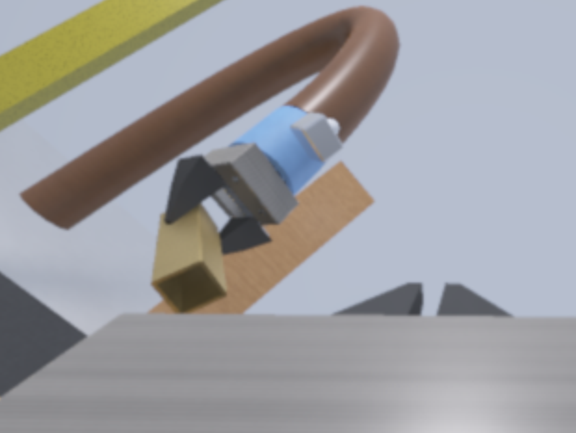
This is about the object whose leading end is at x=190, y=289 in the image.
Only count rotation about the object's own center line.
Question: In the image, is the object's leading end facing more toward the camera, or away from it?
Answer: toward
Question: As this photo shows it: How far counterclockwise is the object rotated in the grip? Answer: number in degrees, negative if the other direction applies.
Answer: -8
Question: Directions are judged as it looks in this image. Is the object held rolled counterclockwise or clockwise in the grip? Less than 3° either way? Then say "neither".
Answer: clockwise
